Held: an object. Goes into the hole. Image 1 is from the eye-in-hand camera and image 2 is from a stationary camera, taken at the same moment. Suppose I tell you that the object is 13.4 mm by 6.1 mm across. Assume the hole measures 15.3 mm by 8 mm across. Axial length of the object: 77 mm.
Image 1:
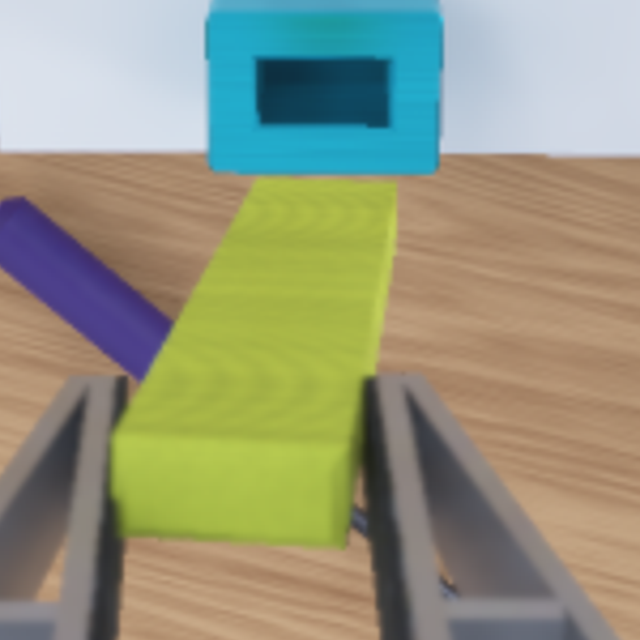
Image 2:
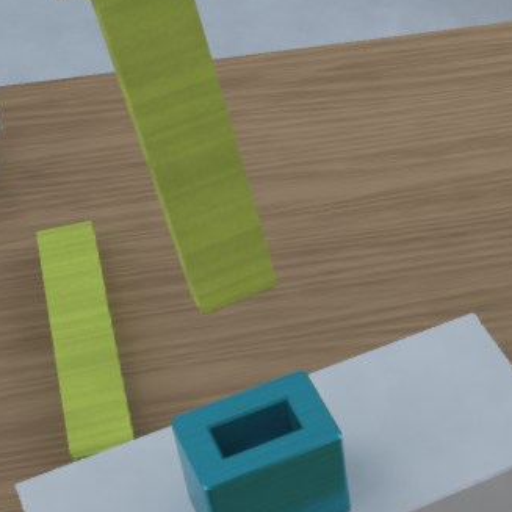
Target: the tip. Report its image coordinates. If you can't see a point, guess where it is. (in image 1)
x=327, y=208

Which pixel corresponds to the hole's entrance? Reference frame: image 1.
x=323, y=94

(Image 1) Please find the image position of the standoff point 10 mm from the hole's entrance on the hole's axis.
x=323, y=121

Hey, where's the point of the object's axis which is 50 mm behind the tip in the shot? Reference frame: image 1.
x=275, y=358

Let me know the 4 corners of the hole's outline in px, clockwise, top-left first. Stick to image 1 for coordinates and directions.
x=256, y=60, x=391, y=61, x=390, y=128, x=256, y=127

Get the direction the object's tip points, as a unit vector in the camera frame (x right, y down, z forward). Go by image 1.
[0.12, -0.21, 0.97]

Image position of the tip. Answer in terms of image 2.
x=236, y=294

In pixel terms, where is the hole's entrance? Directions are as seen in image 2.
x=255, y=426

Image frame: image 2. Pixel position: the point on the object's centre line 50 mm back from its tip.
x=154, y=35

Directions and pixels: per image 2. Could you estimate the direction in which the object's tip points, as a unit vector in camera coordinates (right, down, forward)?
[0.11, 0.78, 0.61]

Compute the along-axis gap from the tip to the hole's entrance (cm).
3.49 cm

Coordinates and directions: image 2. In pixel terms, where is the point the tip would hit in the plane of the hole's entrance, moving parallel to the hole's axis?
x=260, y=428

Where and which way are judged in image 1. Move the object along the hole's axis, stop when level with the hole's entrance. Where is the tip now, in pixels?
x=328, y=101

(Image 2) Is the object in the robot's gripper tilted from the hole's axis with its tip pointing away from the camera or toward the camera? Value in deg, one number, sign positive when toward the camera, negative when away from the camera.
7

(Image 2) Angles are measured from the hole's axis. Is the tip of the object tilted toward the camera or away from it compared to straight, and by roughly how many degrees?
Toward the camera, 7°

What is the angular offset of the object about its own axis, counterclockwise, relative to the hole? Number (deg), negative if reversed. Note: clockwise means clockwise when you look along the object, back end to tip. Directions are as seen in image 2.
-1

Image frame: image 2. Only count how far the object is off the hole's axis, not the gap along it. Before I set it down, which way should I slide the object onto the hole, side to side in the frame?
Left

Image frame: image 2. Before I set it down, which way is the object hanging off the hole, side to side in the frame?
Right
